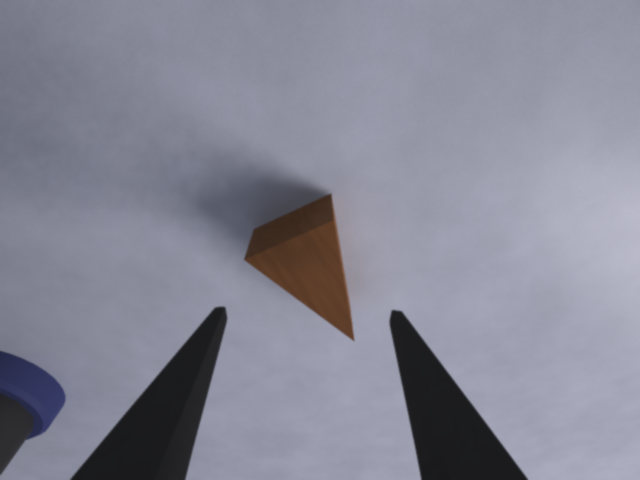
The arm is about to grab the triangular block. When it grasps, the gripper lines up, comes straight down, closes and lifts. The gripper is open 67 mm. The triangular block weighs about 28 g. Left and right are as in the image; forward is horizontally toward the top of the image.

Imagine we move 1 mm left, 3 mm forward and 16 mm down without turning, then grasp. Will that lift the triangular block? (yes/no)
no

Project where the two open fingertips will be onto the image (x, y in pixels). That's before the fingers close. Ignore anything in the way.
[232, 281] and [382, 285]

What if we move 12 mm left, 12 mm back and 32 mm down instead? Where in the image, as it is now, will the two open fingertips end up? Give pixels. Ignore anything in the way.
[220, 284] and [352, 287]

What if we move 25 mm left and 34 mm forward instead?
[139, 242] and [331, 247]
